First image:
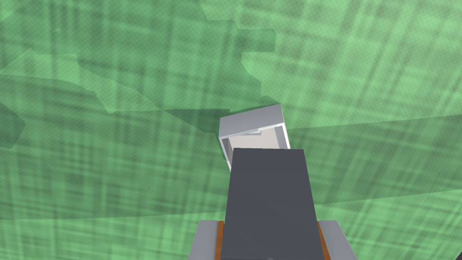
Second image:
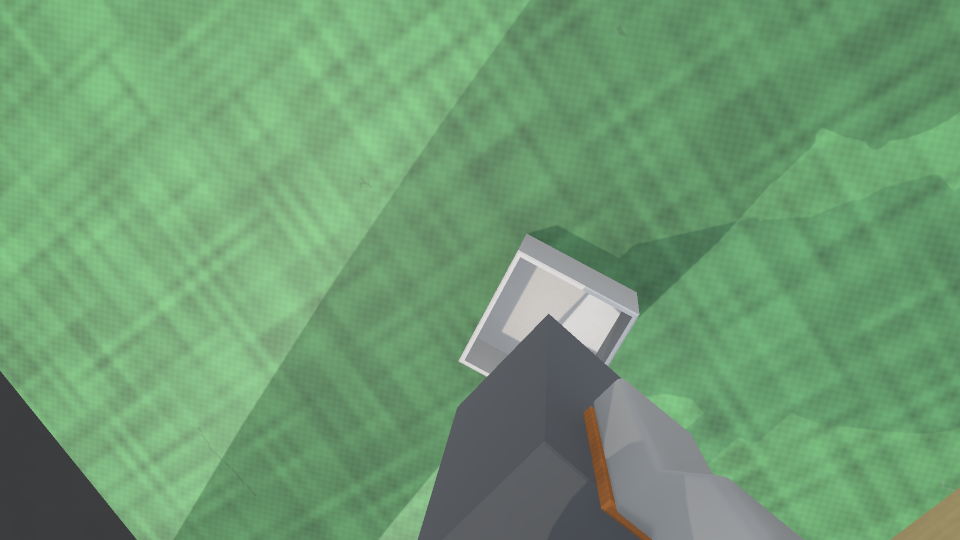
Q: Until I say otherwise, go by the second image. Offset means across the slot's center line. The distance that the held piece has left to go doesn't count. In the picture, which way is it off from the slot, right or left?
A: right
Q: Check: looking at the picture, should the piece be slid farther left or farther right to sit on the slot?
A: Farther left
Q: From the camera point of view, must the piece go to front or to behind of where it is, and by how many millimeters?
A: To front, 6.1 mm
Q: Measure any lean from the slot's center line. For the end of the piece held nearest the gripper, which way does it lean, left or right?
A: right
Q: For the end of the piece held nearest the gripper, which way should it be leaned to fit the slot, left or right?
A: left
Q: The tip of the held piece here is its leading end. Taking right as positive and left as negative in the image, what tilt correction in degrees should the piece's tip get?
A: 4°
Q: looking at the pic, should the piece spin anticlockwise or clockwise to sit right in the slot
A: anticlockwise
